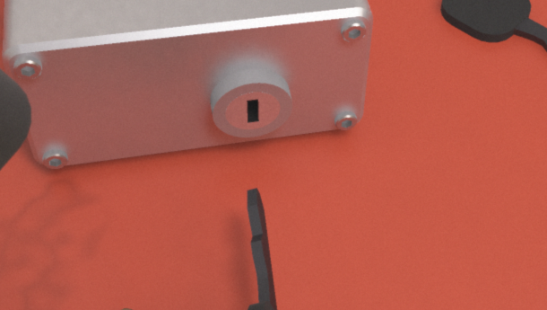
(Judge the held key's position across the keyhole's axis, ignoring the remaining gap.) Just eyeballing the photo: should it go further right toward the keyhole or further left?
It should go further right.
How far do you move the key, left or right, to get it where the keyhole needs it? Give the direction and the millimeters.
4 mm right
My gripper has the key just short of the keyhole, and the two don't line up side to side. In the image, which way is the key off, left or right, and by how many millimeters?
Left, 4 mm
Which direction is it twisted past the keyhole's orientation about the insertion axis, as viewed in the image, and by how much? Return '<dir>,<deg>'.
counterclockwise,15
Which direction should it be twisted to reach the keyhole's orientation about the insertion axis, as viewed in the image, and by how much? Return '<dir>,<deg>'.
clockwise,15
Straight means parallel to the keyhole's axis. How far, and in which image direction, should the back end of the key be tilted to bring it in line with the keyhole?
3° to the right
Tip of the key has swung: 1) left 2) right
2
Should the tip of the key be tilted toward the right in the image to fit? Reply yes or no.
no
